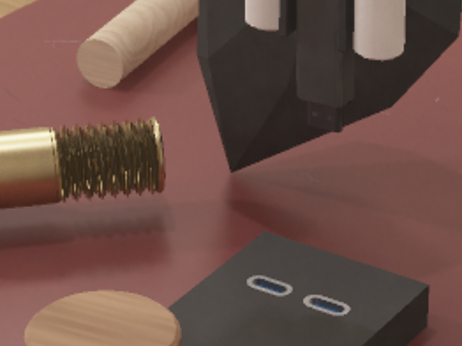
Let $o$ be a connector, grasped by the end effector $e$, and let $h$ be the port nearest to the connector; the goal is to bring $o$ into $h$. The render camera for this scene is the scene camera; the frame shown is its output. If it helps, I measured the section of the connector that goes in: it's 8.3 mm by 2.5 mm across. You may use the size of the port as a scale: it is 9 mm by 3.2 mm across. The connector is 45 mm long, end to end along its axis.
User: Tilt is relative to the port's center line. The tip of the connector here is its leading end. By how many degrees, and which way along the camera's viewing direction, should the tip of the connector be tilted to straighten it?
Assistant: 3° away from the camera
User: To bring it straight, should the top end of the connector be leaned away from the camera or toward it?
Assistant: Lean it 3 degrees toward the camera.
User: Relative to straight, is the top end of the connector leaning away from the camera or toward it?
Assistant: It leans 3 degrees away from the camera.
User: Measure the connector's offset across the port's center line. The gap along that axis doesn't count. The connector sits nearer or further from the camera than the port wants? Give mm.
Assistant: Nearer, 2.3 mm.
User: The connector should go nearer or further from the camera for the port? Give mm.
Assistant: Further, 2.3 mm.
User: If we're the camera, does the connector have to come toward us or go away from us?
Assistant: away from us
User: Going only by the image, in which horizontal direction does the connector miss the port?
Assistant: Leftward
